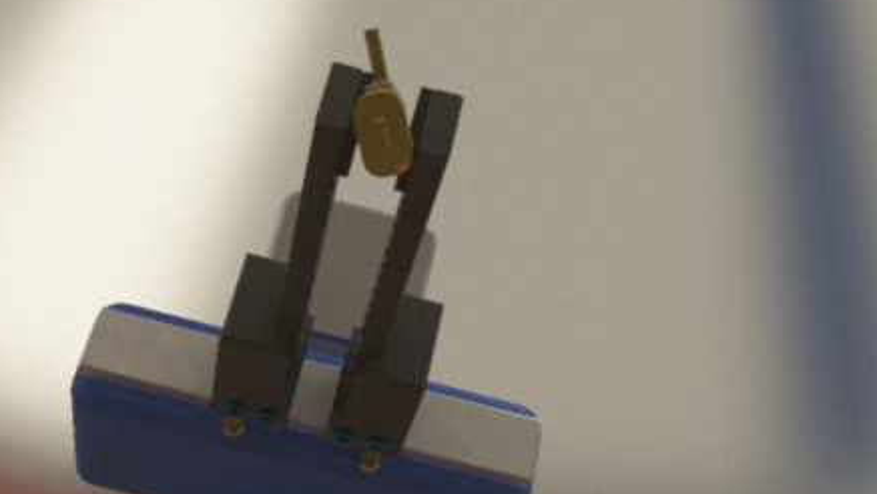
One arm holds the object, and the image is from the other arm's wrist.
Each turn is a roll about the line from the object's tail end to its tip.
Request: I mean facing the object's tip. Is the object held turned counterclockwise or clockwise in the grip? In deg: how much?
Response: counterclockwise, 27°
